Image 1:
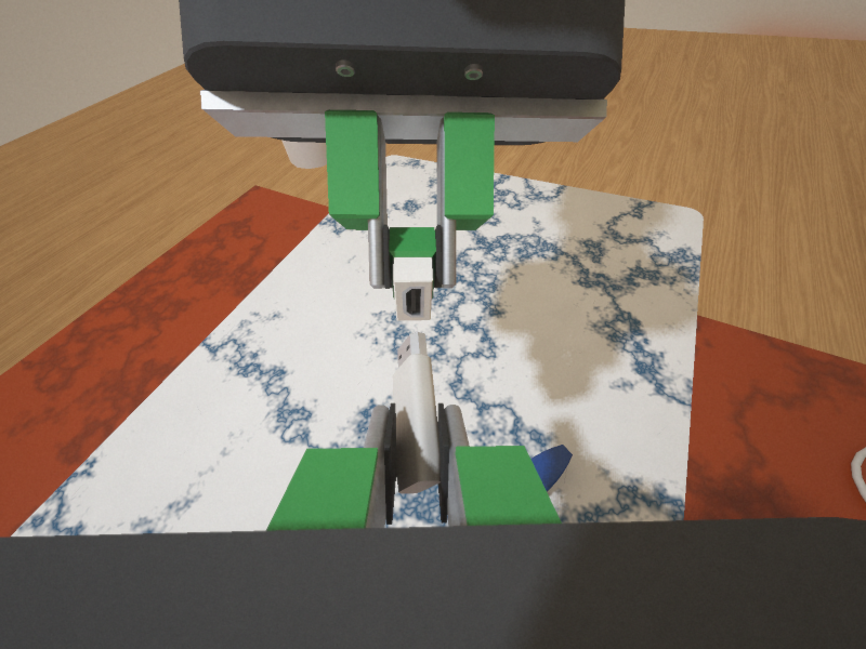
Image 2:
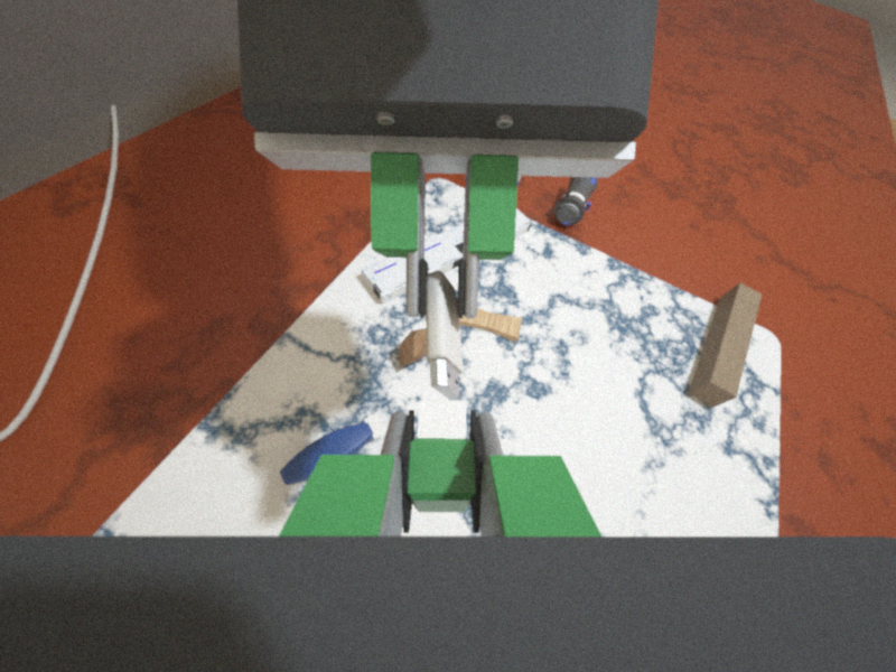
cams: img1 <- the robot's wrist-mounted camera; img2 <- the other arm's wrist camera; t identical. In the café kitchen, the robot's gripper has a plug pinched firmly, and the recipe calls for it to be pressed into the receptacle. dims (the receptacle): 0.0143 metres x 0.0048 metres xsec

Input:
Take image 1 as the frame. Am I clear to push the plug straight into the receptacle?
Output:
No. Tilt the plug's rear end 3° to the left, pivoting on its leading end. Twist it 26° anticlockwise, as seen from its rear end. Shift the plug 1.4 mm to the right and 8.4 mm toward the viewer. Then guide it straight in.

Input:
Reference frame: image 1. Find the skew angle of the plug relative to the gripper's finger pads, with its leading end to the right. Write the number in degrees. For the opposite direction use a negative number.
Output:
-4

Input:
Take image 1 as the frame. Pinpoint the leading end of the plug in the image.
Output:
(409, 342)

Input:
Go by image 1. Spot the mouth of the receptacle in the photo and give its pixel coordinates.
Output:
(413, 302)

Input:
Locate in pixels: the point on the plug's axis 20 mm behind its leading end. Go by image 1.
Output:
(413, 399)

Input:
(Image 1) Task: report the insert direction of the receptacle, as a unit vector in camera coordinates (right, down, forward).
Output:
[-0.04, -0.83, 0.56]

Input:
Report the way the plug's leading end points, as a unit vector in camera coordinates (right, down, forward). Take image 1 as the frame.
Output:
[-0.09, -0.81, 0.58]

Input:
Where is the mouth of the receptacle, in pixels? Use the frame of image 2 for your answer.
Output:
(442, 414)

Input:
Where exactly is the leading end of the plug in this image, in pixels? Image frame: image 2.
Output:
(446, 392)

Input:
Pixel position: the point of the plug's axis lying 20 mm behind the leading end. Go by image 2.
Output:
(444, 338)

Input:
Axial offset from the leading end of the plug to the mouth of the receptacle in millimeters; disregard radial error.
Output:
10.4 mm

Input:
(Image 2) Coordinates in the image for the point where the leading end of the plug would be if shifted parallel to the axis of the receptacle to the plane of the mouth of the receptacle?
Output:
(446, 424)

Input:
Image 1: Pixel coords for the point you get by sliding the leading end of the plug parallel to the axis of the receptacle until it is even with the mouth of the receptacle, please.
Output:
(409, 317)
